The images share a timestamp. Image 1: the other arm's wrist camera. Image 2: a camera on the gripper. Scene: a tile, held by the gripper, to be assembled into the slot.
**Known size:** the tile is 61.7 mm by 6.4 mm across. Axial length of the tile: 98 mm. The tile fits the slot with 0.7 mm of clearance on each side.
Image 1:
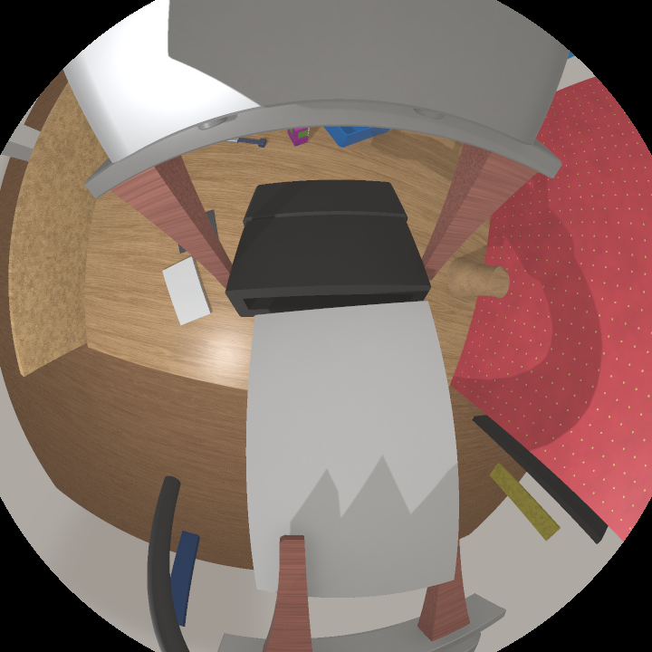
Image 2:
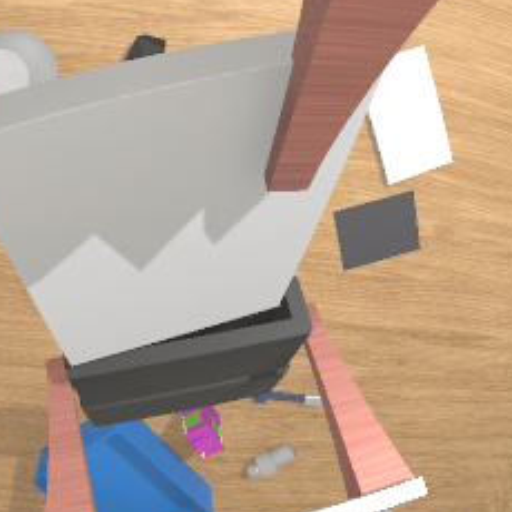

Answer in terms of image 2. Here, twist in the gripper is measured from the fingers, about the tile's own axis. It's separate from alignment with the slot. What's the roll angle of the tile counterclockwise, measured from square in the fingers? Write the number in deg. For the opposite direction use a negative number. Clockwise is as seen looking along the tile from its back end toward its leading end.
+14

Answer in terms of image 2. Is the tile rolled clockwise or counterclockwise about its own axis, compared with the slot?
Counterclockwise

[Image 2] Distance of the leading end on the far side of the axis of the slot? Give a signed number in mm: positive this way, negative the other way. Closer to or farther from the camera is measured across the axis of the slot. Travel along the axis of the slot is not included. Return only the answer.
-2

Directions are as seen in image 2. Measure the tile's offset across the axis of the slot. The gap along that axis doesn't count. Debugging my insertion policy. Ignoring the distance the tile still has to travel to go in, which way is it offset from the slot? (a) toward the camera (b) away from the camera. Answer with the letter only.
a
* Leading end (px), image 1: (341, 311)
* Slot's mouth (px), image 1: (329, 301)
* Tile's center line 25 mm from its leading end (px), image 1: (346, 381)
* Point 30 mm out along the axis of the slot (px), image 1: (332, 382)
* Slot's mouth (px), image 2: (186, 325)
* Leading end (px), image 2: (173, 325)
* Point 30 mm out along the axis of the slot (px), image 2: (192, 284)
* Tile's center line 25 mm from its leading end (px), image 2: (175, 290)
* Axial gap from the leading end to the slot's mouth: 5 mm
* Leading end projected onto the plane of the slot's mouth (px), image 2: (173, 331)
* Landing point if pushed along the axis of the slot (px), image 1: (340, 299)
